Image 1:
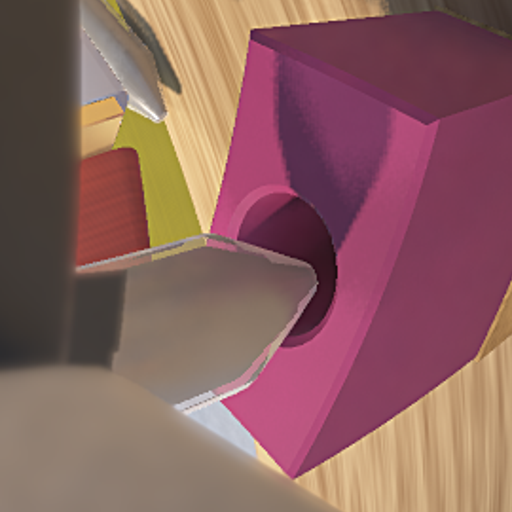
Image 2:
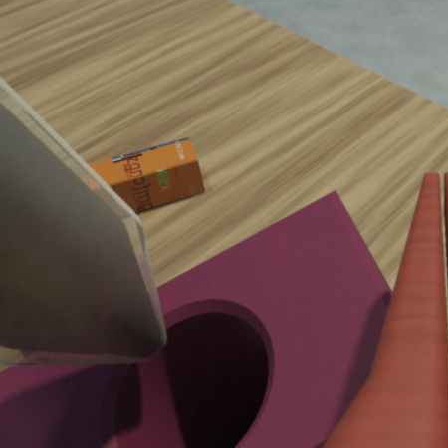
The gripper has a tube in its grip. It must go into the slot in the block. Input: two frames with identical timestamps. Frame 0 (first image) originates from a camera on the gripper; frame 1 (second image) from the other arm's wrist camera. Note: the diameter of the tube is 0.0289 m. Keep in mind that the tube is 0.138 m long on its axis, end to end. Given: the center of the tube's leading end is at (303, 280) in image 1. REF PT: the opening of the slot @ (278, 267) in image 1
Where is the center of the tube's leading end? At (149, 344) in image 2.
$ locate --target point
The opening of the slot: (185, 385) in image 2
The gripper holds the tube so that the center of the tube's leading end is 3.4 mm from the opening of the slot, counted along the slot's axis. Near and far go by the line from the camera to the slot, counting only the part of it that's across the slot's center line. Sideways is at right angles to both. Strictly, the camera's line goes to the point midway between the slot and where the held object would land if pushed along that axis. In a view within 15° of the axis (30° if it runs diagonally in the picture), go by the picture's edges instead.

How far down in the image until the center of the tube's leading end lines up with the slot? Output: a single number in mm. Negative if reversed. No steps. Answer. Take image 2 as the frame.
1.8
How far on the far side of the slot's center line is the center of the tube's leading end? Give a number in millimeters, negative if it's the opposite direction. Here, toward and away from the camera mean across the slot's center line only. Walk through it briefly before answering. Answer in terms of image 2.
Image 2: tip at (149, 344), slot at (185, 385)
Image 1: tip at (303, 280), slot at (278, 267)
Let g be the gap along the axis, d the offset away from image 2's camera, and s the offset downward in image 2
s ≈ -1.8 mm
In image 2 it looks 10.0 mm out along the axis: 0.61 g + 0.79 d + 0.01 s = 10.0
In image 1 it looks -4.5 mm out along the axis: 0.68 g - 0.71 d - 0.18 s = -4.5
Solving: g = 3.4 mm, d = 10.1 mm
Final answer: 10.1
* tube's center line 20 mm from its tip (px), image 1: (237, 306)
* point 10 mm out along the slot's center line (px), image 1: (247, 278)
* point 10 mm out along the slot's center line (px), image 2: (156, 363)
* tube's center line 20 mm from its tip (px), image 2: (82, 293)
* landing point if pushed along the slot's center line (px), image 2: (158, 351)
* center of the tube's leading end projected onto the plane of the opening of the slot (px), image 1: (313, 276)
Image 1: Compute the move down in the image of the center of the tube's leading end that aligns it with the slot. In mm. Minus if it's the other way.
-4.4
